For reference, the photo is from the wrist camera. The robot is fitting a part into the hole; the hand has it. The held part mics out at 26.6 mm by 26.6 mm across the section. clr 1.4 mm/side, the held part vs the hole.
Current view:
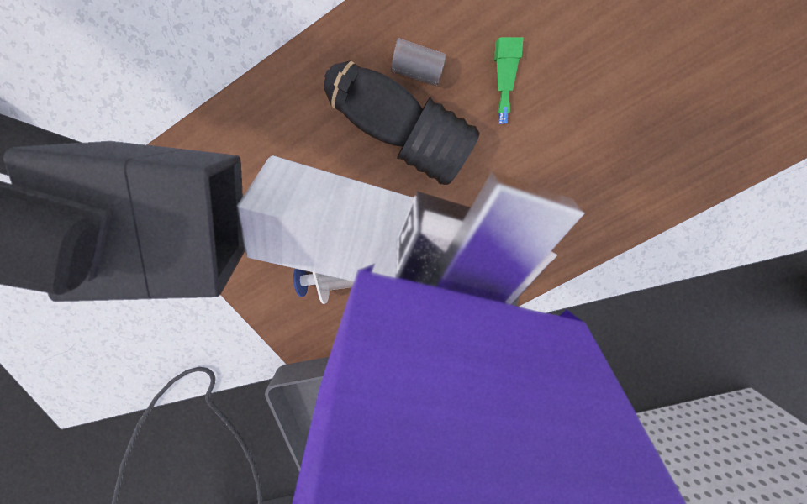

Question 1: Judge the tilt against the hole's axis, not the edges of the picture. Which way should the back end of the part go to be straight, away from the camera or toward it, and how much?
Away from the camera, 8 degrees.

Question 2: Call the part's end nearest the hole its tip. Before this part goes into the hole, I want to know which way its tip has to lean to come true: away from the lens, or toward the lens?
Toward the lens

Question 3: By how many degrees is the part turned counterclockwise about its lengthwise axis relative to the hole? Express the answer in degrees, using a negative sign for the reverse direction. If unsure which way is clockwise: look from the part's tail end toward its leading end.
32

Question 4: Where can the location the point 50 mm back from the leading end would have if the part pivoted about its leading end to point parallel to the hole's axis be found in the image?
[392, 215]

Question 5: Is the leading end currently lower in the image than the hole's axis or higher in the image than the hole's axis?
higher

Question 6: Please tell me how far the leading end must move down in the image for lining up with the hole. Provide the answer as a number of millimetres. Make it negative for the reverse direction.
4.9

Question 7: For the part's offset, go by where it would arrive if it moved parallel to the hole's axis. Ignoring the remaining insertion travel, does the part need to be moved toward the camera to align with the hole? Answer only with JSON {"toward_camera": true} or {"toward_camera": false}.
{"toward_camera": true}

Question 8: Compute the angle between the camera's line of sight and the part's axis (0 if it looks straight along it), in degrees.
73°

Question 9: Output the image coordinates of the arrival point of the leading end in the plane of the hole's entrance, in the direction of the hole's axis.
[239, 205]

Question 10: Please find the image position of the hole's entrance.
[230, 219]

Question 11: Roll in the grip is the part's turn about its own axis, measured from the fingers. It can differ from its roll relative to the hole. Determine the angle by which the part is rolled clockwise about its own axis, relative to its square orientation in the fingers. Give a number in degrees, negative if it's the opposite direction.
-11

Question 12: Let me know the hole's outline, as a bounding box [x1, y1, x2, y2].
[211, 165, 243, 284]

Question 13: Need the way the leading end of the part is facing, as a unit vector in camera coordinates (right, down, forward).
[-0.95, -0.25, -0.21]

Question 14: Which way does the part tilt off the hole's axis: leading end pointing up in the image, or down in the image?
up

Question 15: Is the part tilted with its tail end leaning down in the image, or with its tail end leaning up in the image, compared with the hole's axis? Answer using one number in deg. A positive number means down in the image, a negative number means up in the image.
12
